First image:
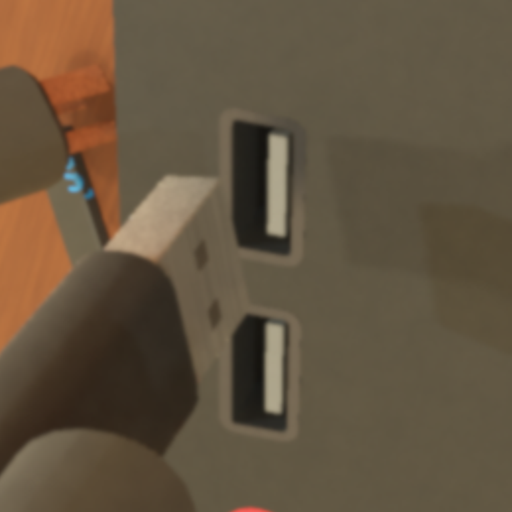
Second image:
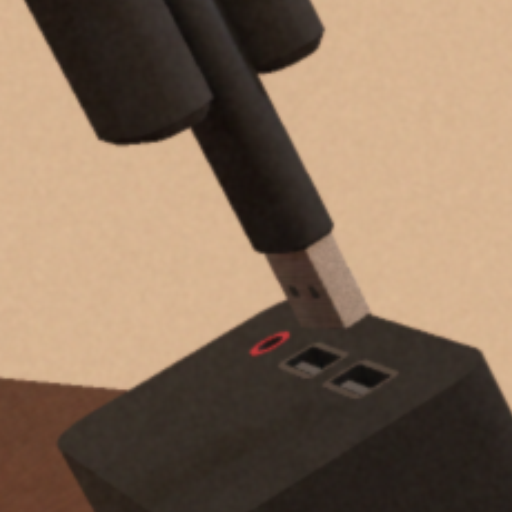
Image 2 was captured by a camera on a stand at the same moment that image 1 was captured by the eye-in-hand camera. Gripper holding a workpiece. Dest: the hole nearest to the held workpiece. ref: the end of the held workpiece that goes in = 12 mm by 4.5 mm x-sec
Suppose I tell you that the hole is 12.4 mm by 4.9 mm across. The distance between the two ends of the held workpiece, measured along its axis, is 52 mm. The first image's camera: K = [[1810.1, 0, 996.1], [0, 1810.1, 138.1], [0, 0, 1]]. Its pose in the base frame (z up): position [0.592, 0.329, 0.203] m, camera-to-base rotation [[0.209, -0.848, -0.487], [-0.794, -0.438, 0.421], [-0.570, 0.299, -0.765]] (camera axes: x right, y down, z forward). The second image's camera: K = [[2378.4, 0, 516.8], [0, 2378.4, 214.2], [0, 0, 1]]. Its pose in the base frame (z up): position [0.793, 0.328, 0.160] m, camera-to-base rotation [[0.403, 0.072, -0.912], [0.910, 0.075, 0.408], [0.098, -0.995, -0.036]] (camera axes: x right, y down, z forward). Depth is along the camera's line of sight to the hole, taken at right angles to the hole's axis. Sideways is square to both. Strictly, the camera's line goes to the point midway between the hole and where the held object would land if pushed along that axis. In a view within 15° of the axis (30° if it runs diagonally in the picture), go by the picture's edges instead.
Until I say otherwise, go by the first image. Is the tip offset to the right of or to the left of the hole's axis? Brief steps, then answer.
Tip at (209, 242), hole at (262, 189)
Gap along the axis ≈ 8.4 mm
Pushed straight in, it lands at (252, 186)
Its miss has a component of 9.8 px left
Scale that way ≈ 12.93 px/mm
Offset = 9.8 / 12.93 = 0.8 mm
=> left
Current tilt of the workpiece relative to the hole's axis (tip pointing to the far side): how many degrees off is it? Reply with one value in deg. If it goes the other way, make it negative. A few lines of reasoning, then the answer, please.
Tip at (209, 242)
20 mm back along its center line: (87, 403)
If it were straight, that would be at (87, 403)
The difference has a component of 0.0 px to the near side
At about 11.04 px/mm, that's 0.0 / 11.04 = 0.0 mm
Its rear end leans asin(0.0 / 20) = 0° that way
=> 0
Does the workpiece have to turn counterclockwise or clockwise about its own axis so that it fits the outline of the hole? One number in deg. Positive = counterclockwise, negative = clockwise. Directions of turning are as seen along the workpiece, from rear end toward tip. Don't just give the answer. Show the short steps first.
Across its tip, its midline runs from (180, 241) to (238, 243)
Matched to the hole, that would run from (180, 236) to (238, 248)
So it's rolled about 11° counterclockwise
=> -11
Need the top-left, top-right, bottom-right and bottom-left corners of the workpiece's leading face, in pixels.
(164, 174), (224, 176), (252, 307), (195, 305)
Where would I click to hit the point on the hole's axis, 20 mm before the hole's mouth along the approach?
(154, 333)
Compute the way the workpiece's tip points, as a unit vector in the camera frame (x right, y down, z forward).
[0.03, -0.49, 0.87]
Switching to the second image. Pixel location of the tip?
(336, 320)
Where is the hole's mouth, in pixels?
(360, 379)
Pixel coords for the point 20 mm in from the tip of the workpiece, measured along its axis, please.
(267, 185)
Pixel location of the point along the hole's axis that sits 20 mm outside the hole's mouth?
(291, 246)
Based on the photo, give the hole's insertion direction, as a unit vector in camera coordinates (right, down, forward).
[0.42, 0.87, 0.26]
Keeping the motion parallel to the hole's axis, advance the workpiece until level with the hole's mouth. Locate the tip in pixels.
(365, 376)
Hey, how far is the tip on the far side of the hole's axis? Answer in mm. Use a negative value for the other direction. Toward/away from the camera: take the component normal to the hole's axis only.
0.1
